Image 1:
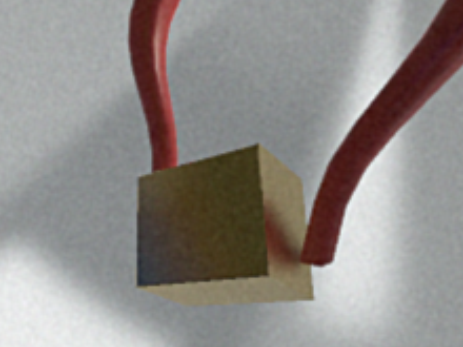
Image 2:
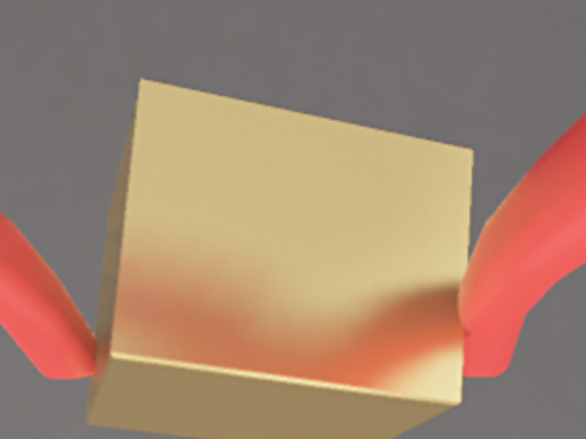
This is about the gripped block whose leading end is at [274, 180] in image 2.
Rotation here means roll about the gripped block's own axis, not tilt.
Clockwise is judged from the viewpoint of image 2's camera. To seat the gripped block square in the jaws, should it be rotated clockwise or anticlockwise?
Anticlockwise
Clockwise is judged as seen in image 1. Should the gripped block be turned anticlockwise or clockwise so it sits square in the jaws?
Clockwise
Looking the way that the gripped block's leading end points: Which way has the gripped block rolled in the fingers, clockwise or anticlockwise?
Clockwise
